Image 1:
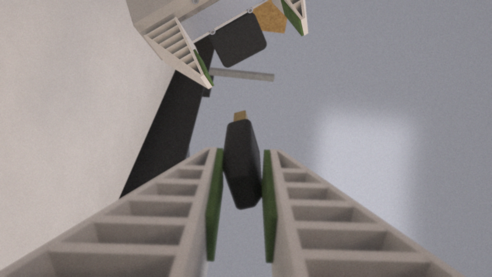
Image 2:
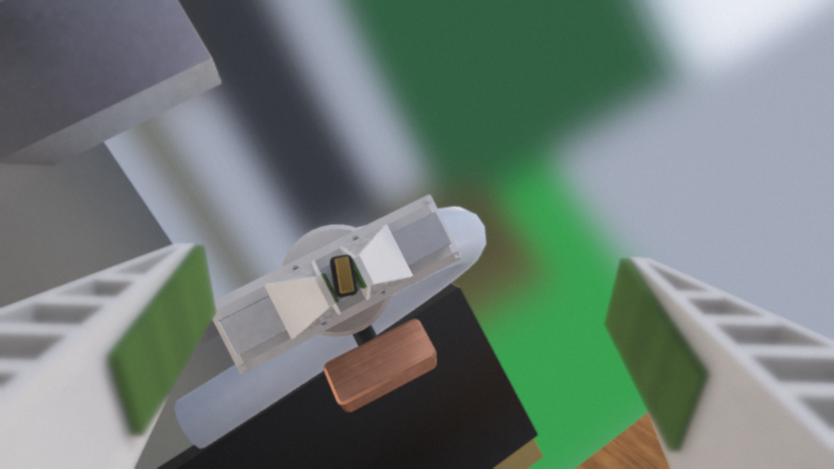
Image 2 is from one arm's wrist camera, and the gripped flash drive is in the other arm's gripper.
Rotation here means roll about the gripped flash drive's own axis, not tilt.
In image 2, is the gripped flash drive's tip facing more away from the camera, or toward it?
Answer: toward
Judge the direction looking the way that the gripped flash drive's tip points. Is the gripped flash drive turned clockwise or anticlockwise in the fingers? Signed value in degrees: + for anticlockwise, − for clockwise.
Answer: 17
